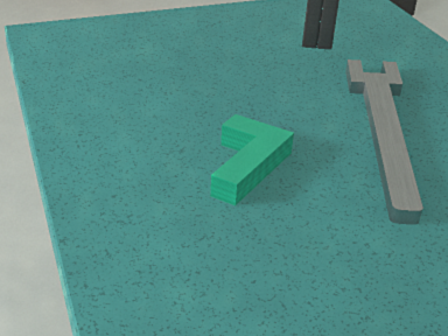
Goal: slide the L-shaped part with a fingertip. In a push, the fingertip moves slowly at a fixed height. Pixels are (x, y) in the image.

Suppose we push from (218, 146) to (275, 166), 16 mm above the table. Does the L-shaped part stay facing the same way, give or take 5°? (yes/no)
no
